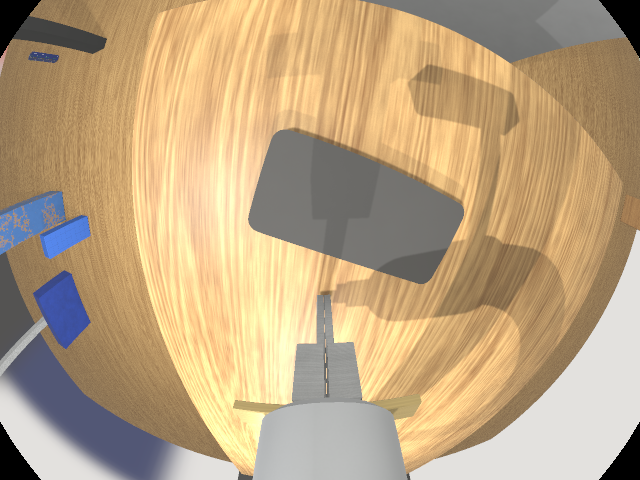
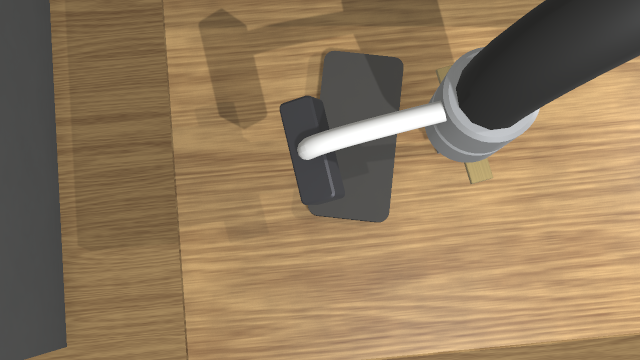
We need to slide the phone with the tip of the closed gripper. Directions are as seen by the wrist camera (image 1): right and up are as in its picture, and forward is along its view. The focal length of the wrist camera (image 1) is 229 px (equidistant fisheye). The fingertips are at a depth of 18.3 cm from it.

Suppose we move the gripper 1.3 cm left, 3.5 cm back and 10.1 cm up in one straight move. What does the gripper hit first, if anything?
The phone
